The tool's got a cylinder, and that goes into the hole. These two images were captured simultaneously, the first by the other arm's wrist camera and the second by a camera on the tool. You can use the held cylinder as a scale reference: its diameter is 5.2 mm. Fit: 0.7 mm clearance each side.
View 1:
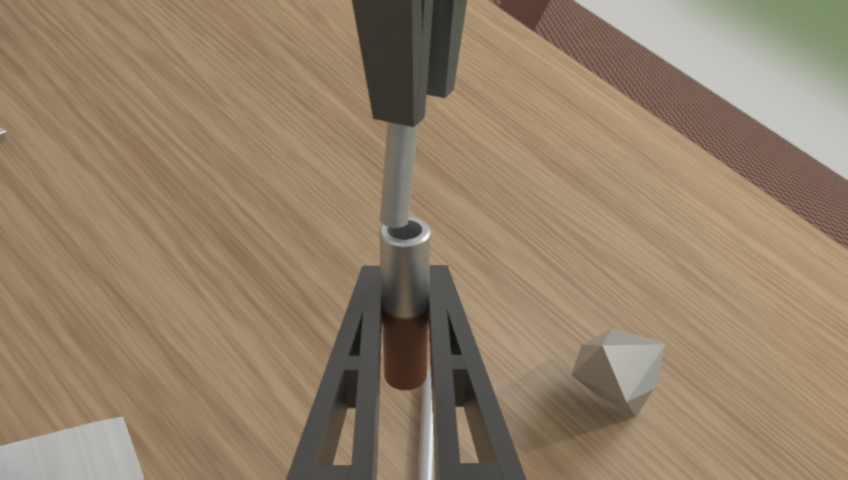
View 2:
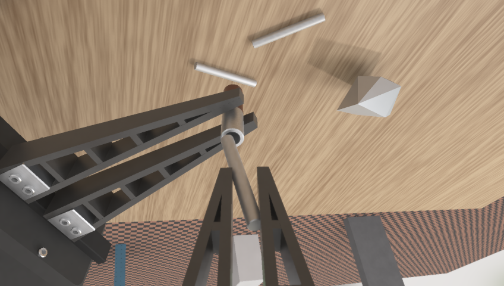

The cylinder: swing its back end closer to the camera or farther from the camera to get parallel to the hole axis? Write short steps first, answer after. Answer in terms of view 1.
If it were straight, the cylinder would be seen about 56° from end-on
It's seen about 67° from end-on
Its back end leans 67 - 56 = 11° farther from the camera, so its tip points closer to the camera
Final answer: closer
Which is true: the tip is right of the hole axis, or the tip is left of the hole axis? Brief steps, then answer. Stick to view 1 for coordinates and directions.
Tip at [393, 222], hole at [404, 229]
Gap along the axis ≈ 2.4 mm
Pushed straight in, it lands at [393, 233]
Its miss has a component of 10.9 px left
Scale that way ≈ 5.47 px/mm
Offset = 10.9 / 5.47 = 2.0 mm
Final answer: left
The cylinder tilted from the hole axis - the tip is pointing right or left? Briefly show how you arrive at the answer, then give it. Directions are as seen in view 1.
Tip at [393, 222]
10 mm back along its center line: [398, 169]
If it were straight, that would be at [392, 174]
The difference has a component of 5.7 px right
At about 5.82 px/mm, that's 5.7 / 5.82 = 1.0 mm
Its back end leans asin(1.0 / 10) = 6° that way, so its tip points left
Final answer: left
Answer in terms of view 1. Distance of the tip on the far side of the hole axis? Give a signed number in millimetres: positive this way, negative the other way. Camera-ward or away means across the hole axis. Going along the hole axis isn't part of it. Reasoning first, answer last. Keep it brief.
View 1: tip at [393, 222], hole at [404, 229]
View 2: tip at [227, 139], hole at [232, 138]
Let g be the gap along the axis, d the offset away from view 1's camera, and s the offset to the right in view 1
s ≈ -2.0 mm
In view 1 it looks 1.3 mm out along the axis: 0.82 g + 0.57 d + 0.01 s = 1.3
In view 2 it looks -2.0 mm across the axis (right is positive): 0.87 d + 0.49 s = -2.0
Solving: g = 2.4 mm, d = -1.2 mm
Final answer: -1.2
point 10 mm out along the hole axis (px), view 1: [404, 182]
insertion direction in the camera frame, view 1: [-0.01, 0.81, 0.58]
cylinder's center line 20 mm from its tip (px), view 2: [237, 171]
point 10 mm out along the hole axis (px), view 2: [232, 153]
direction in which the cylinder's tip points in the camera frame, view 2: [-0.24, -0.57, 0.79]
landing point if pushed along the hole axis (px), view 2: [227, 136]
